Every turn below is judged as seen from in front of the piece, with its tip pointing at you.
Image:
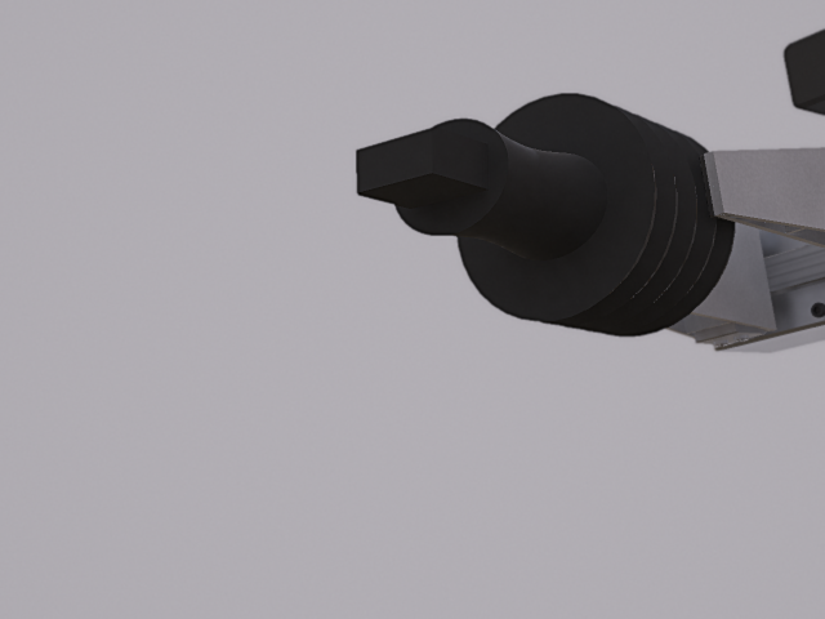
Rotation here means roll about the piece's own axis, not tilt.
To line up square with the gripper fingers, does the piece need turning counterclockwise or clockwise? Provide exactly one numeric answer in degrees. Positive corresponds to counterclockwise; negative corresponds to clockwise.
5
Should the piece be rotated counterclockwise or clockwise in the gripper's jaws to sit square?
counterclockwise
